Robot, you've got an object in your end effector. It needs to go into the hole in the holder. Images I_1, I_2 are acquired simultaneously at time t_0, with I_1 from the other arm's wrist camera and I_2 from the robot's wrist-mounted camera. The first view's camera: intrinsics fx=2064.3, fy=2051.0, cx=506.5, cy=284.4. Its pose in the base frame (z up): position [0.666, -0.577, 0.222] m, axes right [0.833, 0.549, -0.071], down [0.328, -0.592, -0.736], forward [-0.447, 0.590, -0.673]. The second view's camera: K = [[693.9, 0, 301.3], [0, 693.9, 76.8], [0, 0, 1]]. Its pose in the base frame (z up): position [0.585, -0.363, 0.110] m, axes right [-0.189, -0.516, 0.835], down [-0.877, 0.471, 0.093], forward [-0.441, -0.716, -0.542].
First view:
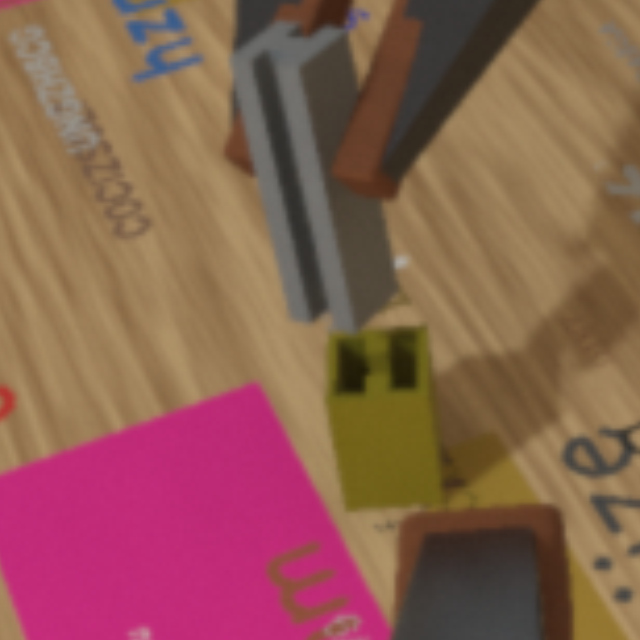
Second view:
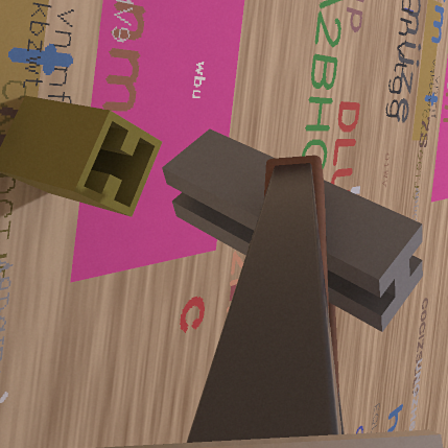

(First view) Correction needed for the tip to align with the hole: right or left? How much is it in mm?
Right, 3.0 mm
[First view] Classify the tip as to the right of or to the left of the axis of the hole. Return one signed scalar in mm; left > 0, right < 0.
+3.0
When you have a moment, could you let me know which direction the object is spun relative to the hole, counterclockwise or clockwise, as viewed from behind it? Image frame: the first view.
Clockwise
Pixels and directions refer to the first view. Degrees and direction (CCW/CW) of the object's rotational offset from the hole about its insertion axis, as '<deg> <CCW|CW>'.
31 CW
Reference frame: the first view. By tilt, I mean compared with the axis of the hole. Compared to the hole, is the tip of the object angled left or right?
Right.
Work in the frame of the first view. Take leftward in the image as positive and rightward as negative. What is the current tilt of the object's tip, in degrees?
-2°
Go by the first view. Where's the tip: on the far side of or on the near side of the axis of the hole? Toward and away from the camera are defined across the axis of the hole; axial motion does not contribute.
Near side
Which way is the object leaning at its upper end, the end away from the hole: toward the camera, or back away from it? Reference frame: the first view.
Back away from it
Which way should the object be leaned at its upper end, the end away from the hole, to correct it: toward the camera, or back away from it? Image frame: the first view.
Toward the camera
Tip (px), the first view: (345, 305)
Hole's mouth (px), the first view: (377, 363)
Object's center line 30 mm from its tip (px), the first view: (302, 108)
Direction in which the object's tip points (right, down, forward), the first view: [0.14, 0.84, 0.52]
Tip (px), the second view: (193, 172)
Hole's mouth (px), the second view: (121, 165)
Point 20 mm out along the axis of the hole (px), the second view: (211, 186)
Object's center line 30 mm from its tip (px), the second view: (345, 249)
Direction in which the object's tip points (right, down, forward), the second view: [-0.79, -0.28, 0.54]
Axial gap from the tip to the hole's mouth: 13.1 mm
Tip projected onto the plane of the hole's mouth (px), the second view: (136, 159)
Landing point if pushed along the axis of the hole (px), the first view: (357, 374)
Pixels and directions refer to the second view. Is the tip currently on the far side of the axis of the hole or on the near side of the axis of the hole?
Far side
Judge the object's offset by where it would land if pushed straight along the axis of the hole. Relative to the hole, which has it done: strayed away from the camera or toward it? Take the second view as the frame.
away
